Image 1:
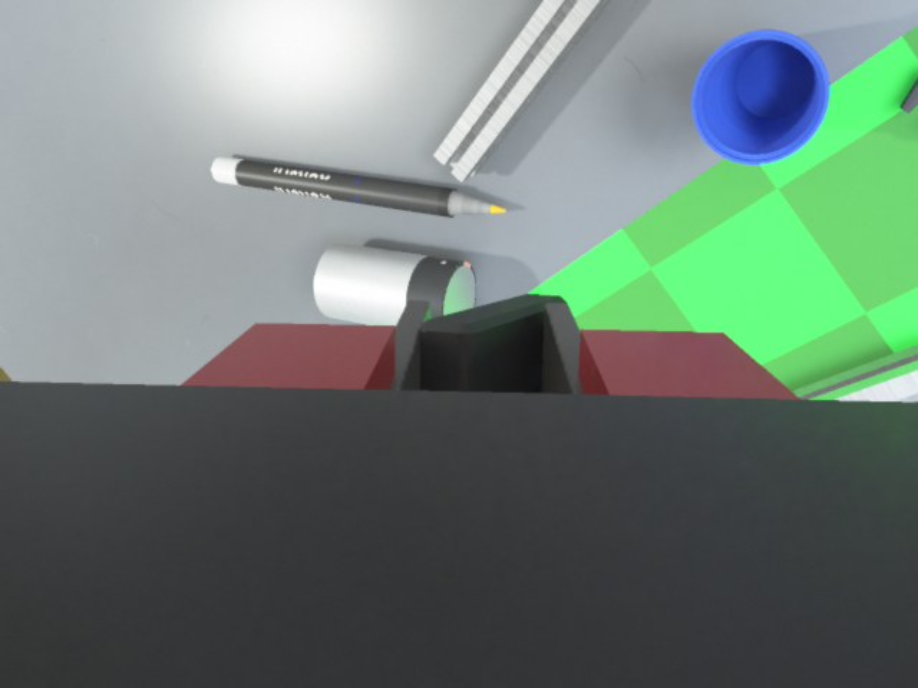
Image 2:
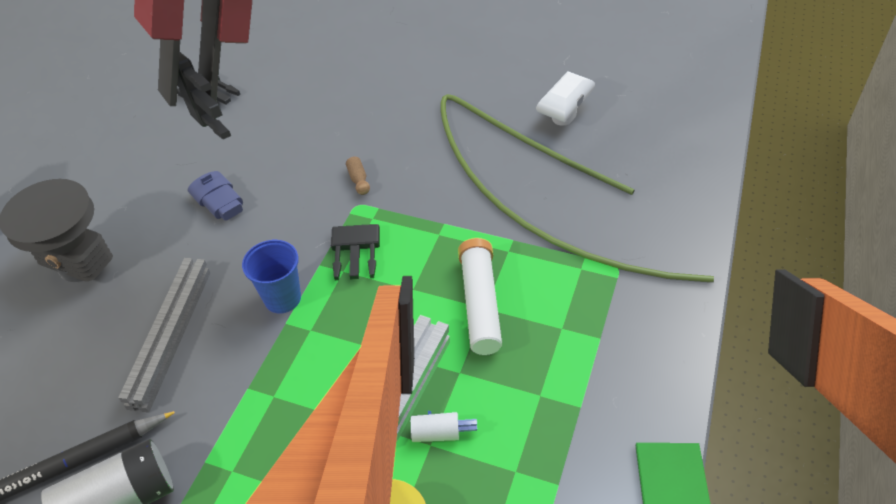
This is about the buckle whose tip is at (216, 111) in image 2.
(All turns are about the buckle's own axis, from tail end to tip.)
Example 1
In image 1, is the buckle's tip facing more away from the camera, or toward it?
Away
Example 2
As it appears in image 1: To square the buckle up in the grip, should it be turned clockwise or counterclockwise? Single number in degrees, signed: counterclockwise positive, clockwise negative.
25
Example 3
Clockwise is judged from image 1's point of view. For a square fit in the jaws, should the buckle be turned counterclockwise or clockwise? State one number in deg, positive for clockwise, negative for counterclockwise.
-25
